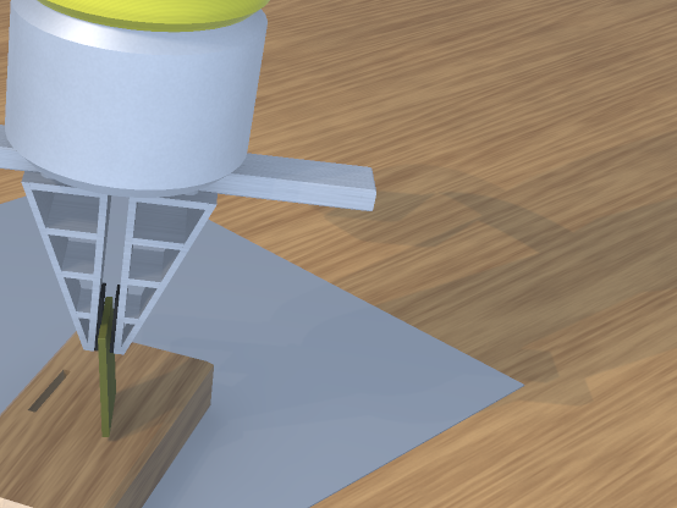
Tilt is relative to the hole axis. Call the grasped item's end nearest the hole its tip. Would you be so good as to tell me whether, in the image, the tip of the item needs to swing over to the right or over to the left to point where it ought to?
It needs to swing 4° over to the left.
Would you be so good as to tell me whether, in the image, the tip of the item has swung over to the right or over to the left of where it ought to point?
It has swung 4° over to the right.
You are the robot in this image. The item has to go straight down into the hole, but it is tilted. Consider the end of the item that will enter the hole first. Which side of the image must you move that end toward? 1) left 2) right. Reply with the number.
1
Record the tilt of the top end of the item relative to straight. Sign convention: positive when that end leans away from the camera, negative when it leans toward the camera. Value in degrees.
2°
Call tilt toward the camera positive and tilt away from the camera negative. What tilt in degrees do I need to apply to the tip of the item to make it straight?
-2°
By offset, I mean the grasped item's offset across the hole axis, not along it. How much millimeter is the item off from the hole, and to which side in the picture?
18 mm to the right
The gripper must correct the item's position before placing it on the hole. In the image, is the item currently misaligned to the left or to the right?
To the right
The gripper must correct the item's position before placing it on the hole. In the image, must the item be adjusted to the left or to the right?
To the left
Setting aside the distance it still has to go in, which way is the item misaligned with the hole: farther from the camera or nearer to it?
Nearer
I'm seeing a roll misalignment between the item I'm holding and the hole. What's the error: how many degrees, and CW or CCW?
19° CCW
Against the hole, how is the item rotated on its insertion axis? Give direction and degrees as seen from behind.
Anticlockwise 19°
